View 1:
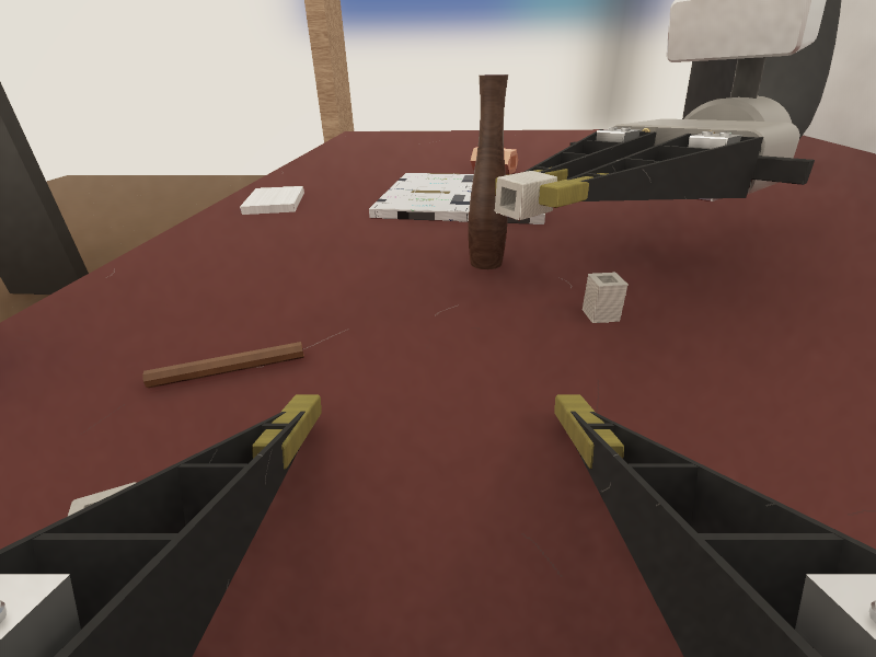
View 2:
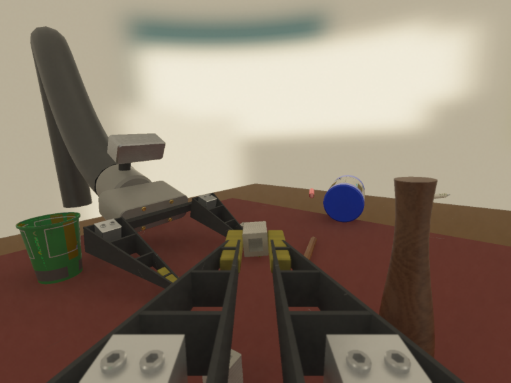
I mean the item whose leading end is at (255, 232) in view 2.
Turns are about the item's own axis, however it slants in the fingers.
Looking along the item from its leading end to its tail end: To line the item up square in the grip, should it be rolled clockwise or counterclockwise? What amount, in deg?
4.4° counterclockwise
